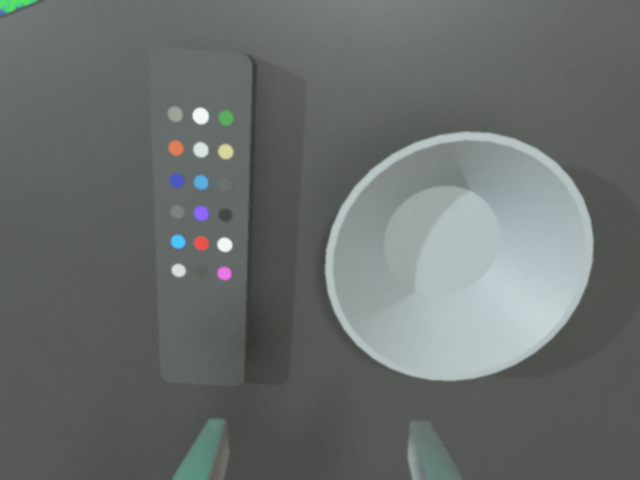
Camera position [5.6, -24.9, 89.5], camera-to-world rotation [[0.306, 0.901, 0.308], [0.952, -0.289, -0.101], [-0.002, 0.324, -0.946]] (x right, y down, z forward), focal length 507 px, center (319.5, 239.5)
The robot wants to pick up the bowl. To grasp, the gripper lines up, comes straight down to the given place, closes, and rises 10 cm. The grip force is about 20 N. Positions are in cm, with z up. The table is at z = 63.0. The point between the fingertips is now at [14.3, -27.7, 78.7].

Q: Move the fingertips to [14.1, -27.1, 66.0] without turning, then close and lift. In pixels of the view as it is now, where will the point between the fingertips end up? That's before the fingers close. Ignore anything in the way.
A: [330, 252]

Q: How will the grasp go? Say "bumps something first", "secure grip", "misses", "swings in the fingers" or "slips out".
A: swings in the fingers

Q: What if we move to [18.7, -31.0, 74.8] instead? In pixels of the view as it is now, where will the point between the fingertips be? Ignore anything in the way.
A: [271, 479]

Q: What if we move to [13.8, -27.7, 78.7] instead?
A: [312, 422]

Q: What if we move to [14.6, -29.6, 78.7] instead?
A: [254, 464]

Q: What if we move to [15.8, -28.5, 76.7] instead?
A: [310, 436]
